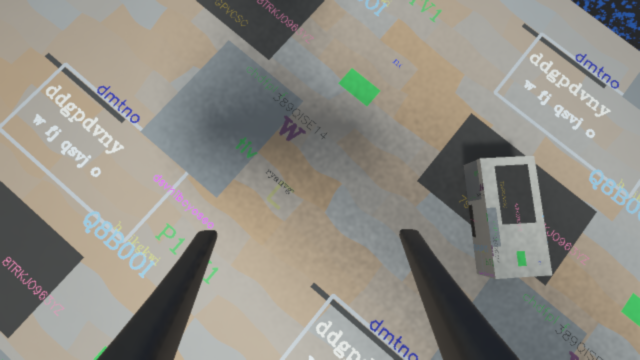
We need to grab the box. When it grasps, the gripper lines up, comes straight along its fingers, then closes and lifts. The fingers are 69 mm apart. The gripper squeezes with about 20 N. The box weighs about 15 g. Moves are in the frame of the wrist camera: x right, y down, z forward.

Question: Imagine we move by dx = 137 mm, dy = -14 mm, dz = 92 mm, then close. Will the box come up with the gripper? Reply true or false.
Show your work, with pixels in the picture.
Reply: Open fingertips: (470, 189) and (573, 189)
Their height above the table: 14 mm
Way in: clear.
The fingers overlap it by 12 mm from their tips.
Width at the pads: 35 mm
Once gripped, the pads press on it about 5° from head-on.
Weight: about 15 g
Center of mass: (504, 216)
The pads can hold that.
Answer: true
